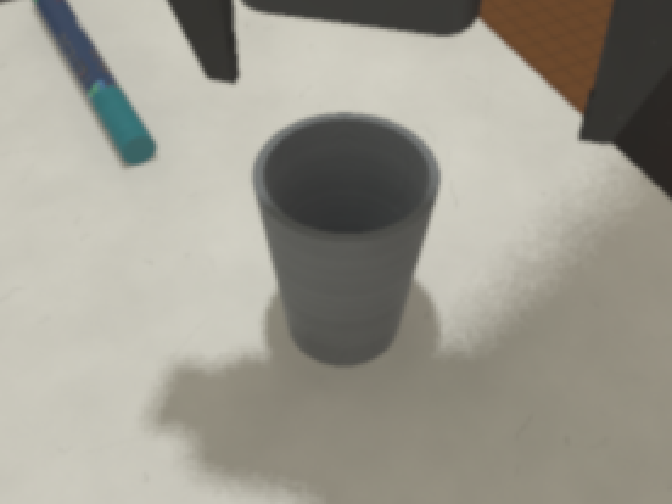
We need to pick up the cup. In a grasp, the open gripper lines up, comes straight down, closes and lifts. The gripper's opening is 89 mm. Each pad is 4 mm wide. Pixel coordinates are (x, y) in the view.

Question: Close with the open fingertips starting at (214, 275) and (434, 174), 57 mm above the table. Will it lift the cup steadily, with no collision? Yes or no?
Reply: Yes
